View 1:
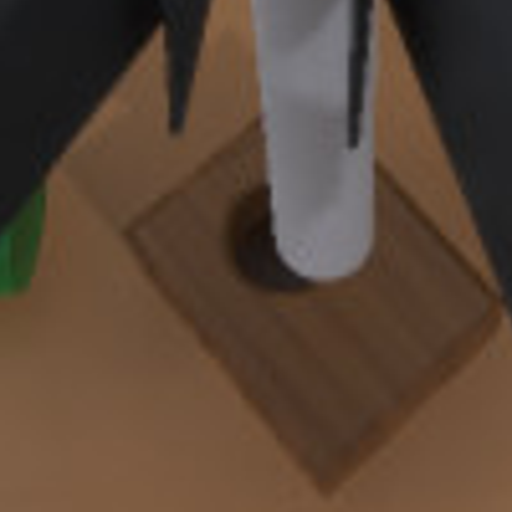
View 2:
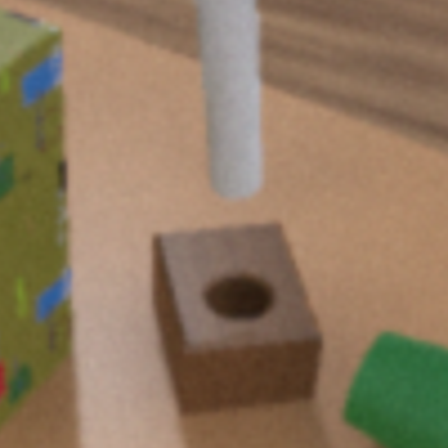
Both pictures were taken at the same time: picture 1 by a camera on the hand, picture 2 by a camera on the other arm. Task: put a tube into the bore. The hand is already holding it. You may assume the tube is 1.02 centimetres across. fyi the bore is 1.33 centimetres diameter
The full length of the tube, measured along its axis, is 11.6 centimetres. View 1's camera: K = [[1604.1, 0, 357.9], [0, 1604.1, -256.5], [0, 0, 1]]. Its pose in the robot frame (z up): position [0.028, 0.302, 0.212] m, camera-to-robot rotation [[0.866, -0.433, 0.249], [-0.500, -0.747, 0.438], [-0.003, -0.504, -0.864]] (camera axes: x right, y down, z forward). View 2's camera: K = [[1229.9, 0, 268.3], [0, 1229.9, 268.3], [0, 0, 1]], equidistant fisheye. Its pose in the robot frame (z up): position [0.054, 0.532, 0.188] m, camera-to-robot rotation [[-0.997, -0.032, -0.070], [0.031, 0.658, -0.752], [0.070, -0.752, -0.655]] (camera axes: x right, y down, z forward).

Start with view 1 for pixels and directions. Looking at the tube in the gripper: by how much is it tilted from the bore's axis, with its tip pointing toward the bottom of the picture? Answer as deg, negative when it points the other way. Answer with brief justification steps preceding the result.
Tip at (324, 231)
30 mm back along its center line: (317, 87)
If it were straight, that would be at (317, 149)
The difference has a component of 63.3 px toward the top of the picture
At about 11.1 px/mm, that's 63.3 / 11.1 = 5.7 mm
Its top leans asin(5.7 / 30) = 11° that way, so its tip points toward the bottom of the picture
Final answer: 11
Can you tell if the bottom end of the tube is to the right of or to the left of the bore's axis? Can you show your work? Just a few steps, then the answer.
Tip at (324, 231), bore at (284, 232)
Gap along the axis ≈ 23.7 mm
Pushed straight in, it lands at (328, 281)
Its miss has a component of 45.3 px to the right
Scale that way ≈ 8.53 px/mm
Offset = 45.3 / 8.53 = 5.3 mm
Final answer: Right
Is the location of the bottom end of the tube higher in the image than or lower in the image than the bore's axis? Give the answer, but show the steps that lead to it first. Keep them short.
Tip at (324, 231), bore at (284, 232)
Gap along the axis ≈ 23.7 mm
Pushed straight in, it lands at (328, 281)
Its miss has a component of 48.7 px toward the bottom of the picture
Scale that way ≈ 8.75 px/mm
Offset = 48.7 / 8.75 = 5.6 mm
Final answer: Lower
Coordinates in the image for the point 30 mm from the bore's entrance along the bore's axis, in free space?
(271, 161)
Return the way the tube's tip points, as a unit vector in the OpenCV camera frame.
[0.00, 0.66, 0.75]
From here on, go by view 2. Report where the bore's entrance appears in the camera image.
(239, 295)
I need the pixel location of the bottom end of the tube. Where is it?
(236, 180)
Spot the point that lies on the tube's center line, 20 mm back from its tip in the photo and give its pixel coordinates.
(231, 105)
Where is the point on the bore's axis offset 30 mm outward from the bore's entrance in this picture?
(247, 177)
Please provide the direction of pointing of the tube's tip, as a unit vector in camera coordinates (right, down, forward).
[0.02, 0.63, 0.77]
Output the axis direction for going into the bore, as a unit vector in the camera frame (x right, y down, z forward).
[-0.07, 0.75, 0.66]
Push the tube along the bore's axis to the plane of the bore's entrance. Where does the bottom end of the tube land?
(230, 271)
